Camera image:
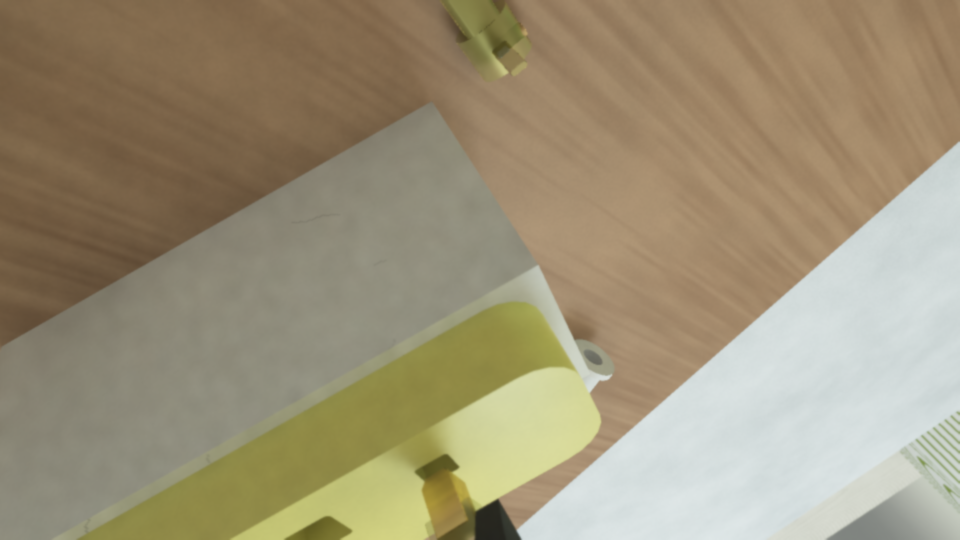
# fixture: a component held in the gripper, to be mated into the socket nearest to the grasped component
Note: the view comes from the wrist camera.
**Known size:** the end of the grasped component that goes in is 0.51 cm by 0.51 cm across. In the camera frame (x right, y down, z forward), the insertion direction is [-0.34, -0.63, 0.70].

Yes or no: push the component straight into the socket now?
No. Twist the component 5° clockwise, as seen from its tail end. Then slide it straight in.
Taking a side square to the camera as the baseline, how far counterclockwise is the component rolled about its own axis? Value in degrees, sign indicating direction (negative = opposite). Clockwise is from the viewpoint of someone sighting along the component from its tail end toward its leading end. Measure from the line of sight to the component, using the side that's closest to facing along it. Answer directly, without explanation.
+20
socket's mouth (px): (437, 469)
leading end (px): (440, 477)
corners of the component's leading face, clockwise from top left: (424, 479), (444, 467), (455, 475), (436, 487)
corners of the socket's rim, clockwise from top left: (413, 471), (446, 452), (460, 467), (428, 485)
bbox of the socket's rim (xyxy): [413, 452, 460, 485]
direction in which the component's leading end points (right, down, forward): [-0.34, -0.63, 0.70]
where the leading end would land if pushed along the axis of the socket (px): (437, 469)
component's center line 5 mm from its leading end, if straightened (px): (451, 507)
